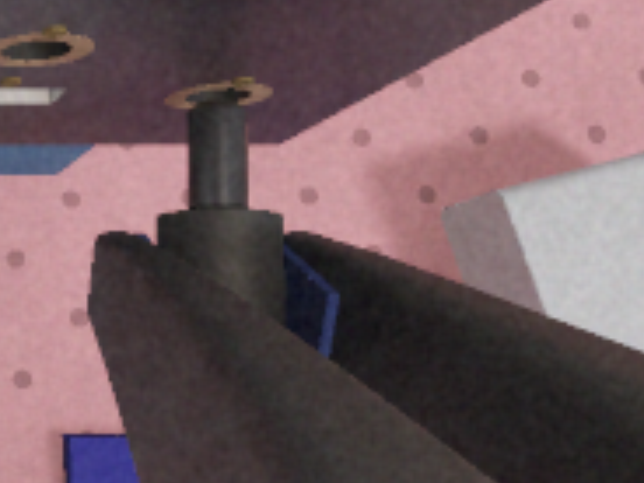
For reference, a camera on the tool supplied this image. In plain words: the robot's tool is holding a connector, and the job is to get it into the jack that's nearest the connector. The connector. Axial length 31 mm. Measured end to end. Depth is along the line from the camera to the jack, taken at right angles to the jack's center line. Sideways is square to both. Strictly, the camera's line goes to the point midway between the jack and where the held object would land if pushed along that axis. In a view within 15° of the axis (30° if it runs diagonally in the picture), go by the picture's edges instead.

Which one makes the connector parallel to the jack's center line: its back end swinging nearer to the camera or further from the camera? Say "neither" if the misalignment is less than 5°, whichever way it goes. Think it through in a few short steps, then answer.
If it were straight, the connector would be seen about 76° from end-on
It's seen about 78° from end-on
Its back end leans 78 - 76 = 2° further from the camera, so its tip points nearer to the camera
Final answer: neither
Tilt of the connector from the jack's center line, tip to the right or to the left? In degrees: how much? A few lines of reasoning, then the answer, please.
Tip at (216, 104)
10 mm back along its center line: (218, 206)
If it were straight, that would be at (223, 205)
The difference has a component of 5.9 px to the left
At about 11.24 px/mm, that's 5.9 / 11.24 = 0.5 mm
Its back end leans asin(0.5 / 10) = 3° that way, so its tip points to the right
Final answer: Right, 3°
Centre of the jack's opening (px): (218, 96)
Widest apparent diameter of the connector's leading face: 43 px
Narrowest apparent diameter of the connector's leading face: 8 px
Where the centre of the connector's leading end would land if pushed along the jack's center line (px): (215, 89)
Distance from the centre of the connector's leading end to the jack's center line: 2.6 mm
